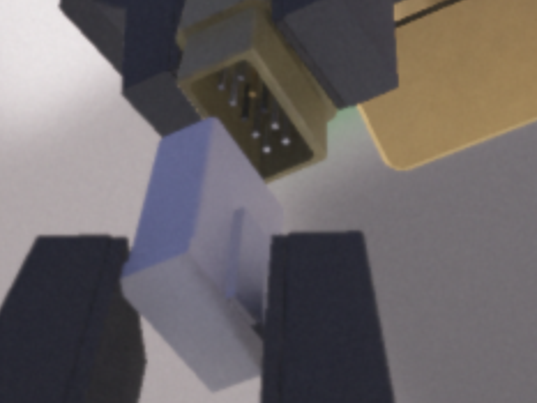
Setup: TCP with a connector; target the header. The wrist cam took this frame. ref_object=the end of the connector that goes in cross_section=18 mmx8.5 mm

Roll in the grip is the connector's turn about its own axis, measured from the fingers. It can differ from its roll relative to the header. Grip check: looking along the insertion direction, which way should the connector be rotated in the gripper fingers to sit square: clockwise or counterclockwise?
Clockwise

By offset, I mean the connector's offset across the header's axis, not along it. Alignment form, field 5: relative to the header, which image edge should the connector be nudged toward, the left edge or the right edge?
Right edge

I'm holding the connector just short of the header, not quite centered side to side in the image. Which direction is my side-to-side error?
Leftward.

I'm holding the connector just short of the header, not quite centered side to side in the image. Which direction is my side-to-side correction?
Rightward.

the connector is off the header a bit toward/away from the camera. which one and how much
away, 3.9 mm

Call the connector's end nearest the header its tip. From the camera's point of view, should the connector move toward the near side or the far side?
Toward the near side.
